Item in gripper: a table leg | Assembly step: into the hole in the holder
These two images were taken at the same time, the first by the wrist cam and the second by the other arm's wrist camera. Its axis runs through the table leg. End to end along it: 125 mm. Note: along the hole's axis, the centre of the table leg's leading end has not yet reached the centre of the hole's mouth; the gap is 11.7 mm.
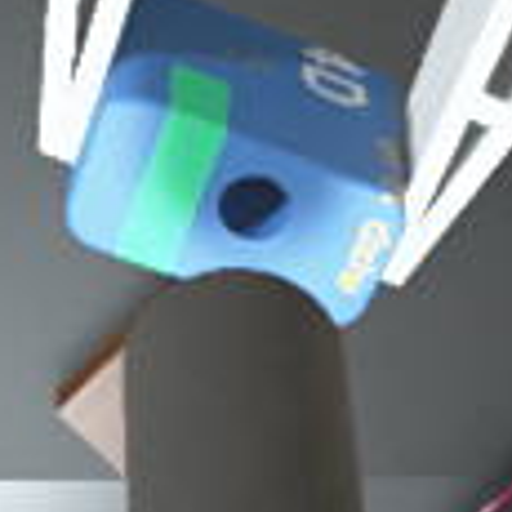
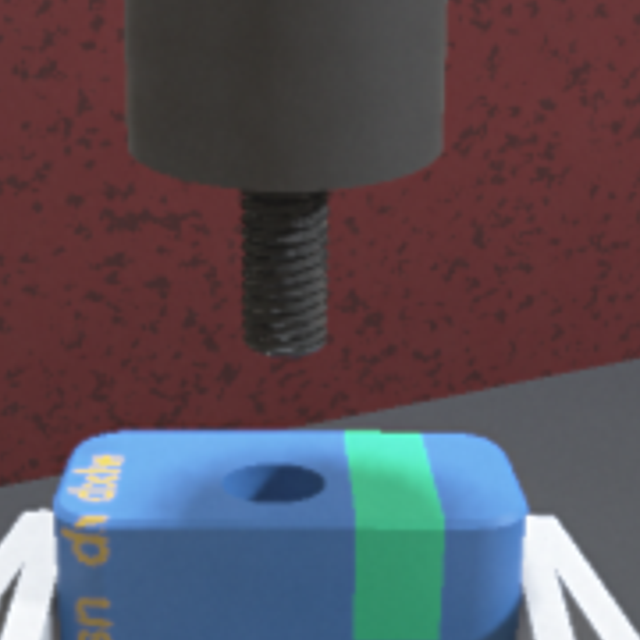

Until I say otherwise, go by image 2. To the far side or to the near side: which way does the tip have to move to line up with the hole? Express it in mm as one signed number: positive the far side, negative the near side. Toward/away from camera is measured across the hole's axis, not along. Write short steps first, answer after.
Image 2: tip at (284, 340), hole at (273, 482)
Image 1: tip at (229, 297), hole at (254, 208)
Let g be the gap along the axis, d the offset away from image 2's camera, and s the offset to the right in image 2
s ≈ 0.9 mm
In image 2 it looks 13.2 mm out along the axis: 0.92 g + 0.38 d = 13.2
In image 1 it looks 10.8 mm out along the axis: 0.53 g + 0.79 d - 0.3 s = 10.8
Solving: g = 11.8 mm, d = 6.1 mm
Answer: -6.1

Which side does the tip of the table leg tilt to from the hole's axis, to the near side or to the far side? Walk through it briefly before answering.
If it were straight, the table leg would be seen about 74° from end-on
It's seen about 65° from end-on
Its back end leans 74 - 65 = 9° to the near side, so its tip points to the far side
Answer: far side

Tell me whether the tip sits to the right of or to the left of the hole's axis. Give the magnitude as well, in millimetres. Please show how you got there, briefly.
Tip at (284, 340), hole at (273, 482)
Gap along the axis ≈ 11.7 mm
Pushed straight in, it lands at (284, 457)
Its miss has a component of 10.0 px right
Scale that way ≈ 10.69 px/mm
Offset = 10.0 / 10.69 = 0.9 mm
Answer: 0.9 mm right
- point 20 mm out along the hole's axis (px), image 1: (253, 300)
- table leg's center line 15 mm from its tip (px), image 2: (285, 183)
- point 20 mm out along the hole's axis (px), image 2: (274, 267)
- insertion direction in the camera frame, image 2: [-0.01, 0.93, 0.36]
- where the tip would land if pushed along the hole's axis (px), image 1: (230, 245)
